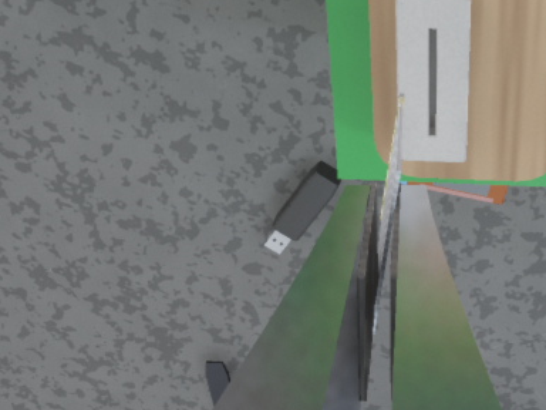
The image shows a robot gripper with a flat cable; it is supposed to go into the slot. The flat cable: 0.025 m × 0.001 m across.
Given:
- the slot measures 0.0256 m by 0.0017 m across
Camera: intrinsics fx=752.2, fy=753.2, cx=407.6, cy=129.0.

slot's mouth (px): (432,84)
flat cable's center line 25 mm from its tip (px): (390,188)
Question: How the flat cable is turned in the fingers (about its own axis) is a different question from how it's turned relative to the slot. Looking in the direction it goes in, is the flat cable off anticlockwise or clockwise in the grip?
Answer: clockwise
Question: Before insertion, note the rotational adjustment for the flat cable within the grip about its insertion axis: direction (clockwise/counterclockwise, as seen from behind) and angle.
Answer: Counterclockwise, 9°
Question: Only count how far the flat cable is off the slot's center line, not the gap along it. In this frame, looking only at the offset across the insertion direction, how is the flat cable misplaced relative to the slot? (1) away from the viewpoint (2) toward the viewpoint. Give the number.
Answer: 1
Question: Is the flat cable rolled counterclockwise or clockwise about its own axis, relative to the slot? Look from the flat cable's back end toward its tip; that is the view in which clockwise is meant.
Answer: clockwise
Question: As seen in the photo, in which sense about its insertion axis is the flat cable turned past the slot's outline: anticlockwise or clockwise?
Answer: clockwise
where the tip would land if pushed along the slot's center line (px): (398,124)
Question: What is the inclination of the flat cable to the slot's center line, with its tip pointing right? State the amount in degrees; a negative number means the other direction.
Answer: -3
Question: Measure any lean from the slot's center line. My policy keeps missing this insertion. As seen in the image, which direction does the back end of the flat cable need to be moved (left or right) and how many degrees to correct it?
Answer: Left, 3 degrees
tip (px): (392,150)
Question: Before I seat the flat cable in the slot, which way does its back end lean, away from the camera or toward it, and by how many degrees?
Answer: Toward the camera, by 16 degrees.
